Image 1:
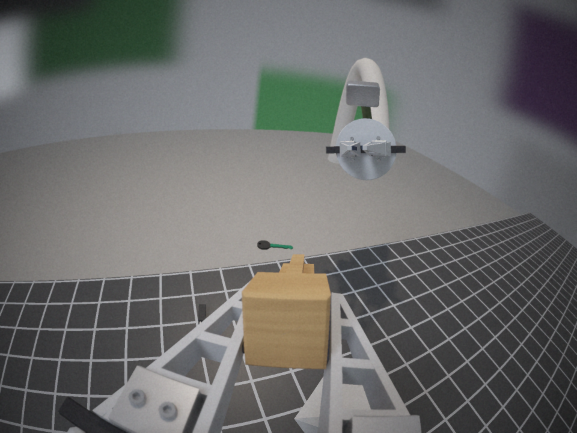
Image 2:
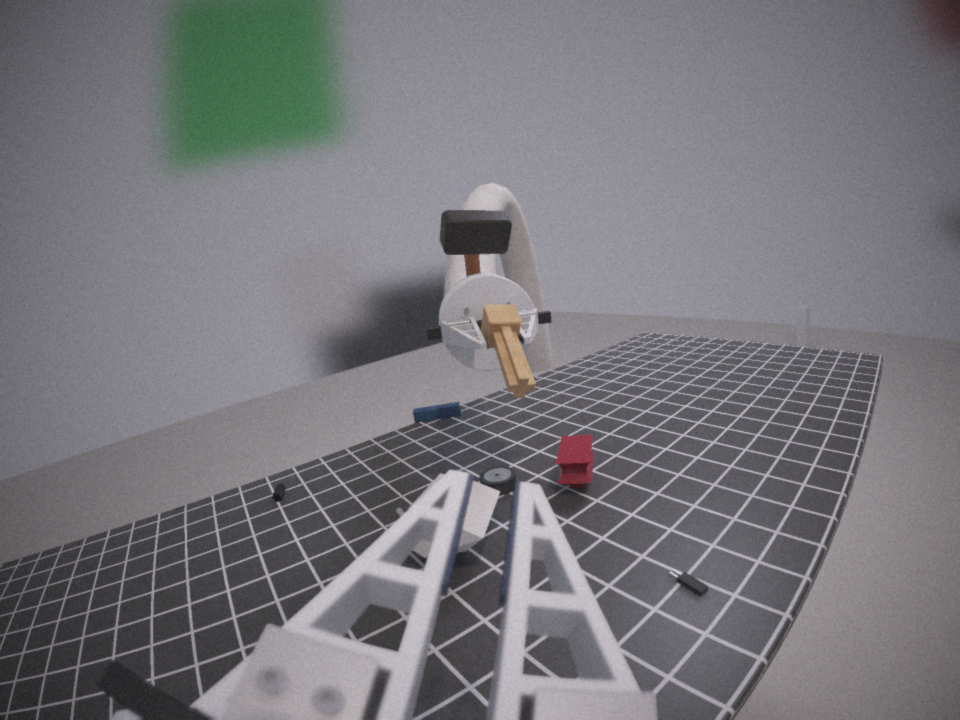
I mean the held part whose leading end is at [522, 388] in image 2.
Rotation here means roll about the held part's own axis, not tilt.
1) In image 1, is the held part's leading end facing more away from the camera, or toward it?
Away

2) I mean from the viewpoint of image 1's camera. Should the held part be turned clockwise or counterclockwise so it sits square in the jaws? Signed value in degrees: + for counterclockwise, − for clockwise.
-8.4

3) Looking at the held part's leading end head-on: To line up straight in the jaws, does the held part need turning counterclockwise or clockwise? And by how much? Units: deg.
Counterclockwise, 8.4 degrees

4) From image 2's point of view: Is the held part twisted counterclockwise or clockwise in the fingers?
Clockwise

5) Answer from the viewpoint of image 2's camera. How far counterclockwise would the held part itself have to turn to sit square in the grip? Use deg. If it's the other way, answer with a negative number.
8.4
